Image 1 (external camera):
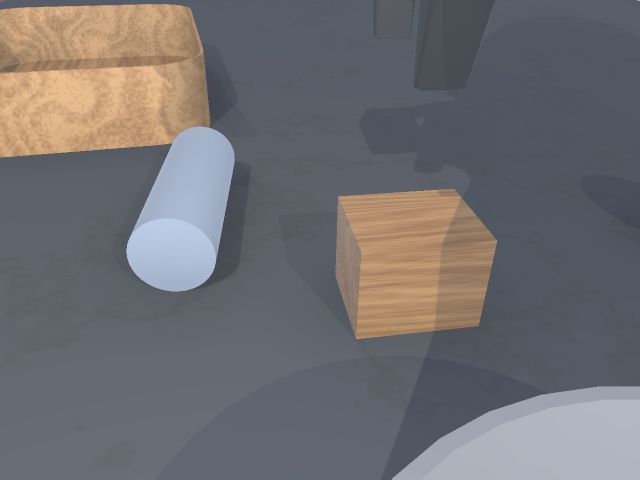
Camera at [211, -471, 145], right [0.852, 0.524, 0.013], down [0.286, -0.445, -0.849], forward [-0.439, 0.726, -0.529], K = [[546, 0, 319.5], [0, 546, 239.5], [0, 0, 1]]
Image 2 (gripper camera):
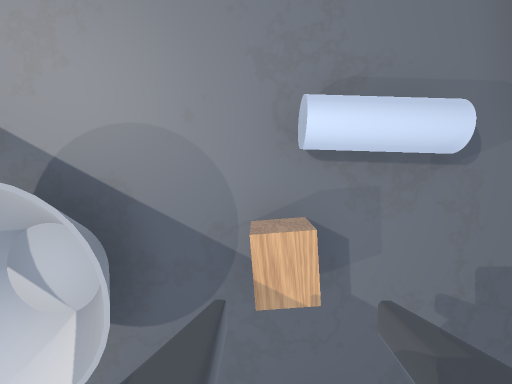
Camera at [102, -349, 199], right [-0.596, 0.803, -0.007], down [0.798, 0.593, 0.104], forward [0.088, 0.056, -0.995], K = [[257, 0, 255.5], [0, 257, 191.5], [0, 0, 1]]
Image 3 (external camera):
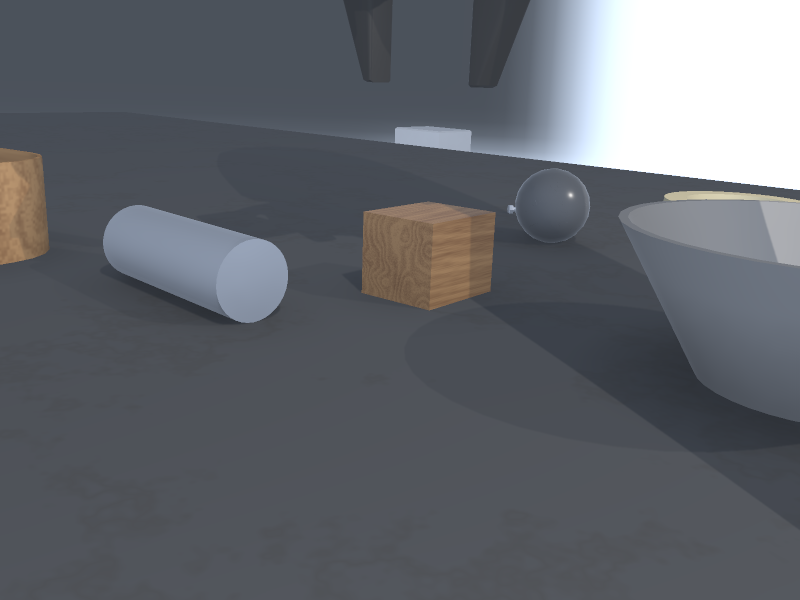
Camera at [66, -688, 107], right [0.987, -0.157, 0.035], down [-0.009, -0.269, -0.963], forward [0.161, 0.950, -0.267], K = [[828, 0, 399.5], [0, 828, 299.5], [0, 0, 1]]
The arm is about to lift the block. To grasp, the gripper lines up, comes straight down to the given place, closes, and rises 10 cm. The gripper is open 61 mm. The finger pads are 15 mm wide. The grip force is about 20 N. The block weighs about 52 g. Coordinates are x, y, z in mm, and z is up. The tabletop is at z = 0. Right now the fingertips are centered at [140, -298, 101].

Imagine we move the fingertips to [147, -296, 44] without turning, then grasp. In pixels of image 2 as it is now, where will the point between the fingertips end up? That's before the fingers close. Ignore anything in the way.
[282, 272]

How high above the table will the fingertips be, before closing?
44 mm

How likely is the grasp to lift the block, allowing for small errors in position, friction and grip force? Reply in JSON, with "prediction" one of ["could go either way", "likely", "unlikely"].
{"prediction": "unlikely"}
